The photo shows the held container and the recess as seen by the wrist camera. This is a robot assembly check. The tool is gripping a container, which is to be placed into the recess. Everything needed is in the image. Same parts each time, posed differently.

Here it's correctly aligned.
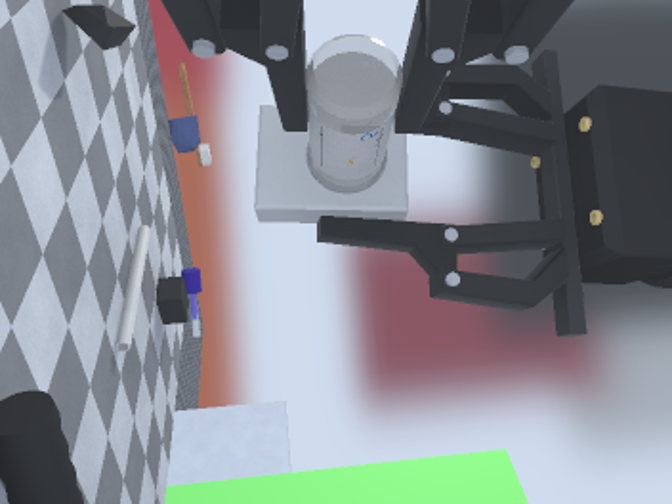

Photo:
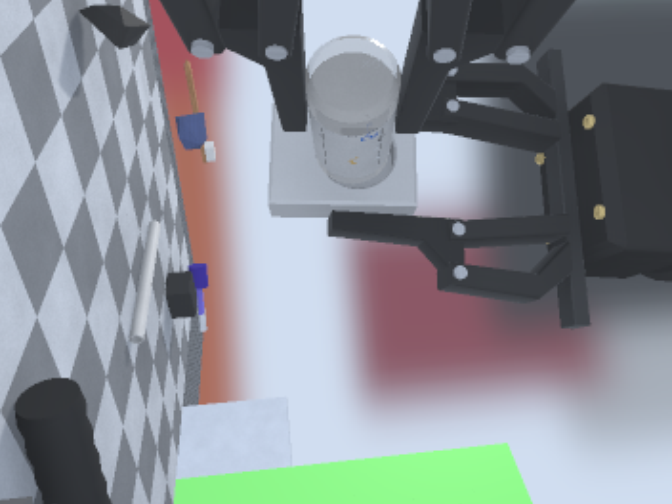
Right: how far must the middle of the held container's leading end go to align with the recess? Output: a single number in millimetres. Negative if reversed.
1.8
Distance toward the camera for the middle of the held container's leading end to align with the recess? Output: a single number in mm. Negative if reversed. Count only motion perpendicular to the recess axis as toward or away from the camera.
-2.6

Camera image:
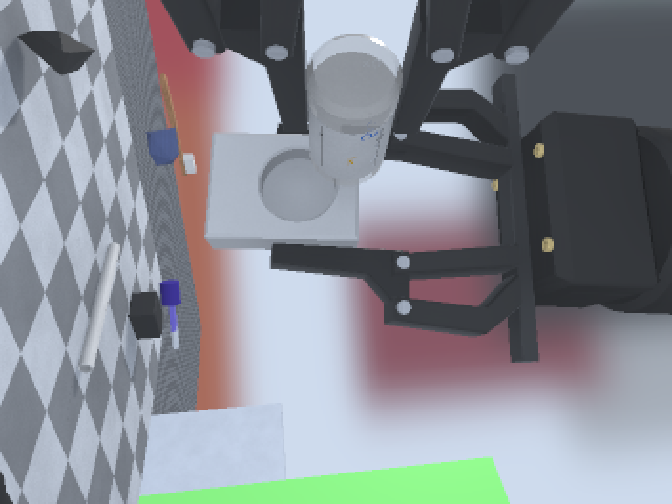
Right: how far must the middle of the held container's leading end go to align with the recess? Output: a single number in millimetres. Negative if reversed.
-15.9
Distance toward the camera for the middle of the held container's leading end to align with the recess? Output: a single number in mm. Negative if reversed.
8.6

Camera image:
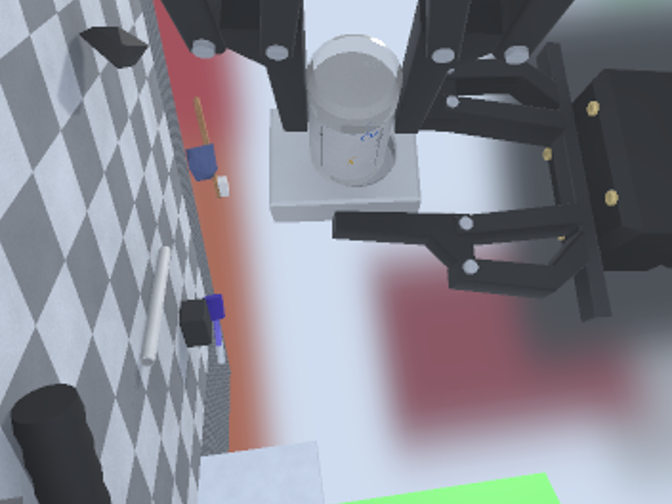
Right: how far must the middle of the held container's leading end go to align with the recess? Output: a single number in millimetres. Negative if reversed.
3.4
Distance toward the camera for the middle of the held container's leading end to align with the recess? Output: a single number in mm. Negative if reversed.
-3.0

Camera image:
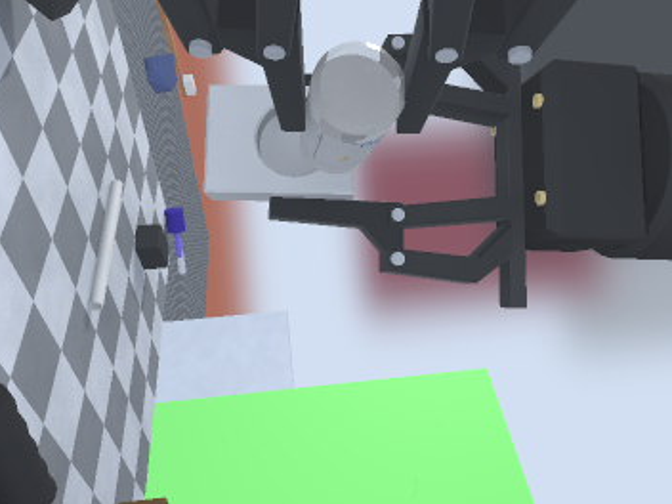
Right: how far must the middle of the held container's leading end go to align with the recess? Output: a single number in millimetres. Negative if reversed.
-13.1
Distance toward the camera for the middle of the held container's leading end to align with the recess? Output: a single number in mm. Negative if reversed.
-2.2

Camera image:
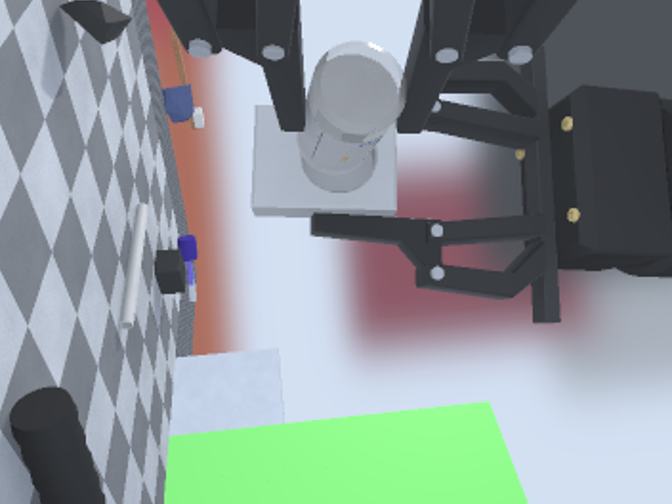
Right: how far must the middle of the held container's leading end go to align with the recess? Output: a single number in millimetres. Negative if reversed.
2.6
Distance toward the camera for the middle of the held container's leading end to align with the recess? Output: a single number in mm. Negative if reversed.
1.6
